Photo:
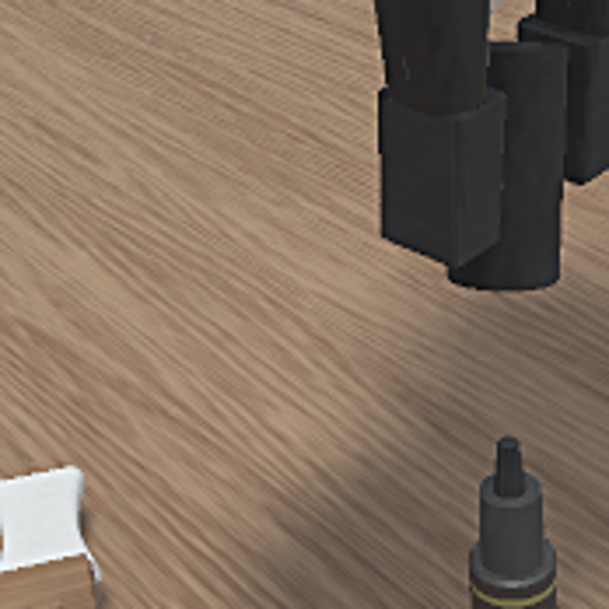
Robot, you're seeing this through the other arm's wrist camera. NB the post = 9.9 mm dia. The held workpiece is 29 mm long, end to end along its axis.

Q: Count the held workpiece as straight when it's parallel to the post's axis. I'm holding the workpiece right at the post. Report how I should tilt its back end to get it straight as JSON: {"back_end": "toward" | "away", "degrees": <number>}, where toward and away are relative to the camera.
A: {"back_end": "toward", "degrees": 16}

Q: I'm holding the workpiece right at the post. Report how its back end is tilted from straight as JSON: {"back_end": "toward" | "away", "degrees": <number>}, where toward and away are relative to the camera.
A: {"back_end": "away", "degrees": 16}

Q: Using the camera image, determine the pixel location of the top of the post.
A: (508, 442)

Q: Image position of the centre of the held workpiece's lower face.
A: (503, 278)

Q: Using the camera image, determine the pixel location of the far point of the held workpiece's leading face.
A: (501, 266)

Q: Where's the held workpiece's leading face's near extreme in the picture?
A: (504, 292)

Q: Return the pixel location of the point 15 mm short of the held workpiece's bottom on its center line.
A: (505, 161)

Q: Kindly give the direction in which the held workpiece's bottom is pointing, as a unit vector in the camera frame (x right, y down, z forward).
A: [-0.01, 0.94, 0.34]

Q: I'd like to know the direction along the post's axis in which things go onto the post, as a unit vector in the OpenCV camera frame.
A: [0.06, 0.80, 0.59]

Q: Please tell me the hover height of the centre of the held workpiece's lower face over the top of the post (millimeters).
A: 26.0 mm

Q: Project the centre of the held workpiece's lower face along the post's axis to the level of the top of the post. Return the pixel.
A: (508, 441)

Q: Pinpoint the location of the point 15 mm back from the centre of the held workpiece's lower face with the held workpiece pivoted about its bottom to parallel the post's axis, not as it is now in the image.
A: (499, 172)
